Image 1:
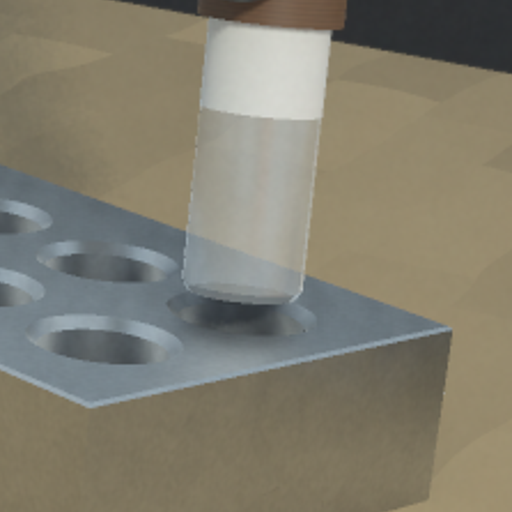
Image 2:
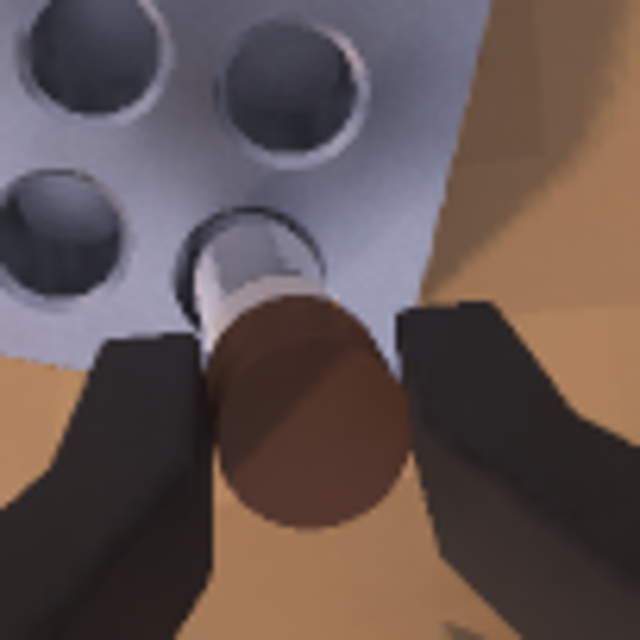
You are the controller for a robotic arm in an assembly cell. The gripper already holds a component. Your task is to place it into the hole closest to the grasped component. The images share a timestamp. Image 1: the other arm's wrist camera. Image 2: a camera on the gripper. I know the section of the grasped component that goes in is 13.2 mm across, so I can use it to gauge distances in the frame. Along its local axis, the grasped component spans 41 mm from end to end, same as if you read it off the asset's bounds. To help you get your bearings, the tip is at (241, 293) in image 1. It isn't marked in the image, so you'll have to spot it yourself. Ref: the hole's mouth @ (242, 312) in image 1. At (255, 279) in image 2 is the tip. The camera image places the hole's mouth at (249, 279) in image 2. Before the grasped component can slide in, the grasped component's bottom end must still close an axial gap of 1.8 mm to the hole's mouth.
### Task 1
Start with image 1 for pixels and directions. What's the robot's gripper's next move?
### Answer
Tilt the component's tail end 6.4 degrees towards the camera, pivoting on its tip. Move the component 0.9 mm towards the camera. Then push it straight in.
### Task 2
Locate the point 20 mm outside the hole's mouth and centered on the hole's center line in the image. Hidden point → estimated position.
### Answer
(263, 133)
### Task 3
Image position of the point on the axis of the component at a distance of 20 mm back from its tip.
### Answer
(260, 111)
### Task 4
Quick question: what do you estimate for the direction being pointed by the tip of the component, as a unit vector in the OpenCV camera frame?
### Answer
[-0.10, 0.98, 0.18]
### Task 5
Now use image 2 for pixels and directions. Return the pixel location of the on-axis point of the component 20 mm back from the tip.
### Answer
(279, 343)
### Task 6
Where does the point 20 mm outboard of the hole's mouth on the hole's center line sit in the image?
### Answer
(253, 356)
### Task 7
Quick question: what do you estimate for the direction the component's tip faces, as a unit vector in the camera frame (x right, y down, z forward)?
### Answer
[-0.08, -0.15, 0.99]
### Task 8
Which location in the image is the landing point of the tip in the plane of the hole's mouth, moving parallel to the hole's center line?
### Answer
(254, 272)
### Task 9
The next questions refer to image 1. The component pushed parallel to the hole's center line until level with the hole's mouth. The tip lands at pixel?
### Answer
(239, 309)
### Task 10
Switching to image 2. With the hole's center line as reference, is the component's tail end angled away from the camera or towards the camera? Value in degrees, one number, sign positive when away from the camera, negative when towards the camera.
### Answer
-3.5
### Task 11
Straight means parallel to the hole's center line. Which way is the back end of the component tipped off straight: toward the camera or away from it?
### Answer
The back end is tipped toward the camera.
